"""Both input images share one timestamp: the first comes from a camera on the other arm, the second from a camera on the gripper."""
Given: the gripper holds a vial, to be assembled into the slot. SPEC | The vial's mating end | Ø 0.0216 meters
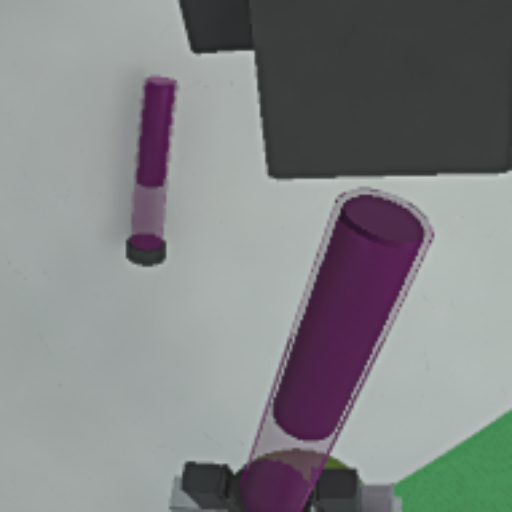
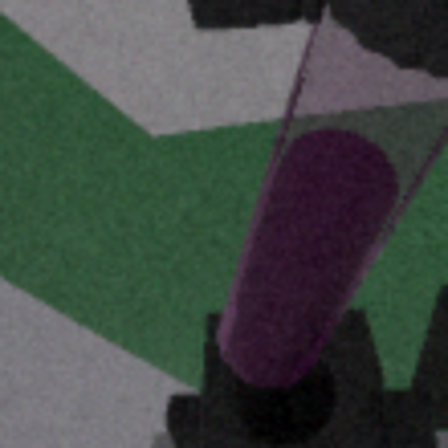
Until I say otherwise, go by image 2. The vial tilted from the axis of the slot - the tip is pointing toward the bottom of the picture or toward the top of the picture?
down
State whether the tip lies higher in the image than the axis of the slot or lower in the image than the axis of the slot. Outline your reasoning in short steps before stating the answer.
Tip at (268, 340), slot at (283, 393)
Gap along the axis ≈ 18.7 mm
Pushed straight in, it lands at (284, 367)
Its miss has a component of 25.1 px toward the top of the picture
Scale that way ≈ 4.17 px/mm
Offset = 25.1 / 4.17 = 6.0 mm
=> higher
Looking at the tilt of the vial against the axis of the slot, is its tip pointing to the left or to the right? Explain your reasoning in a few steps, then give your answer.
Tip at (268, 340)
50 mm back along its center line: (316, 230)
If it were straight, that would be at (205, 235)
The difference has a component of 105.5 px to the right
At about 5.98 px/mm, that's 105.5 / 5.98 = 17.6 mm
Its back end leans asin(17.6 / 50) = 21° that way, so its tip points to the left
=> left
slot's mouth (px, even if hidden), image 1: (384, 139)
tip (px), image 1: (386, 213)
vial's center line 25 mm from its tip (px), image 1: (350, 303)
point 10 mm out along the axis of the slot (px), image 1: (386, 188)
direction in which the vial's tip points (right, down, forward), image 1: [0.32, -0.82, -0.47]
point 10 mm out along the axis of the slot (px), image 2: (274, 379)
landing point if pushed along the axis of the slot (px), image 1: (383, 128)
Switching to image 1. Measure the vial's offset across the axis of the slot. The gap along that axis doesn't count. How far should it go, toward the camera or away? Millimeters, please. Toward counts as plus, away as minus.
+6.0 mm
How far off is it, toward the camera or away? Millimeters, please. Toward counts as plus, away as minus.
-6.0 mm
